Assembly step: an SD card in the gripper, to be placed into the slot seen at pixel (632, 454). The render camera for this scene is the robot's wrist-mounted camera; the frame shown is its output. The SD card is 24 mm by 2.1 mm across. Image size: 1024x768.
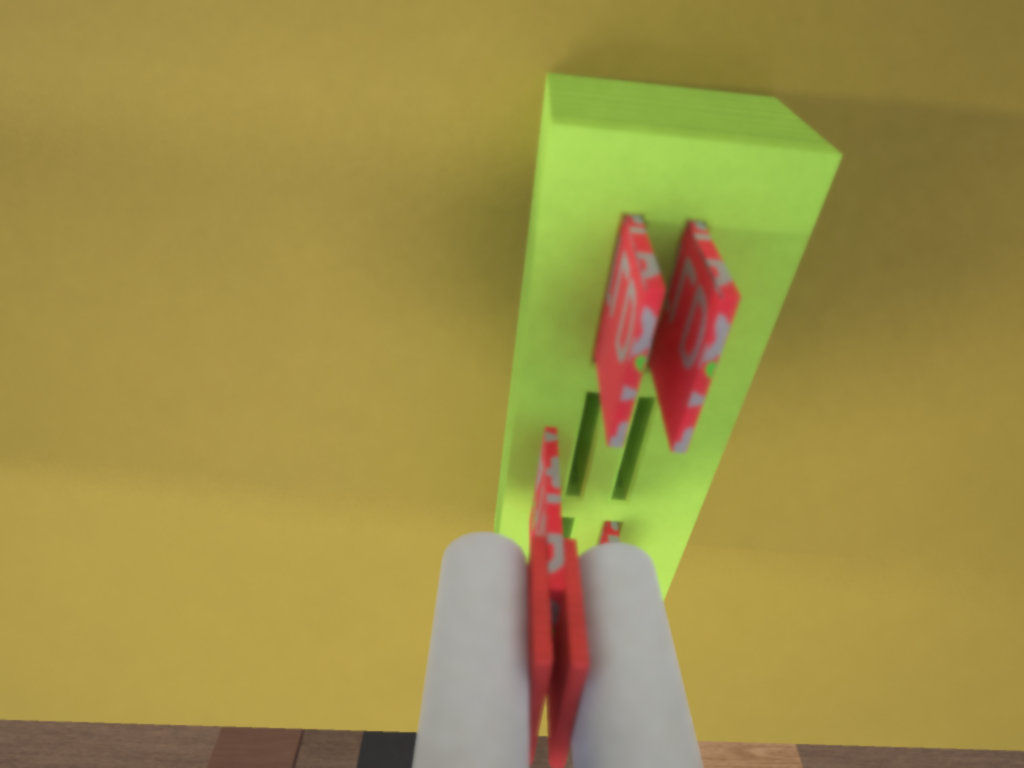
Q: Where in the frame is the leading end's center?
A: (542, 476)
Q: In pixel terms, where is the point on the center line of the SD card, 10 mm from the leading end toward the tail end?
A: (543, 519)
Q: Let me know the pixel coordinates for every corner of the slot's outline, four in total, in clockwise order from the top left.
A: (639, 398), (655, 400), (625, 502), (611, 501)
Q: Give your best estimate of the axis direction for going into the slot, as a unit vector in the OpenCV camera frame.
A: [0.02, -0.61, 0.80]
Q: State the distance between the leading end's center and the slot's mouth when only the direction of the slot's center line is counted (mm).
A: 0.2 mm
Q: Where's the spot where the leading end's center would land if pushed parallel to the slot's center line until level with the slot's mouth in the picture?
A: (542, 475)
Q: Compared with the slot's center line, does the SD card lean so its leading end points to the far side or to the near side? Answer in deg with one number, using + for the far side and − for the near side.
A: 0
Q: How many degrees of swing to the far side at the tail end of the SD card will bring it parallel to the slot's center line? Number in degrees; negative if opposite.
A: 0
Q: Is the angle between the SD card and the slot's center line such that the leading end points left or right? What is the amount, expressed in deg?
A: 0 degrees
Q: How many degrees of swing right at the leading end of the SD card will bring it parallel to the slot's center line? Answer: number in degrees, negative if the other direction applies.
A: 0
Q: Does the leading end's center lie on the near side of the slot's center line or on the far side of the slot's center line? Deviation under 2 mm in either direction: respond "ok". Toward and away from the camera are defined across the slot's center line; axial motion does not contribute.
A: Far side
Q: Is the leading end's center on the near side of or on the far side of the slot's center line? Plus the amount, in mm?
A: Far side, 3.5 mm
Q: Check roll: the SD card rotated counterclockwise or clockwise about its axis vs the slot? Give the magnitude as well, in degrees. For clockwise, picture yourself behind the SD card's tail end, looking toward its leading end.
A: 0 degrees
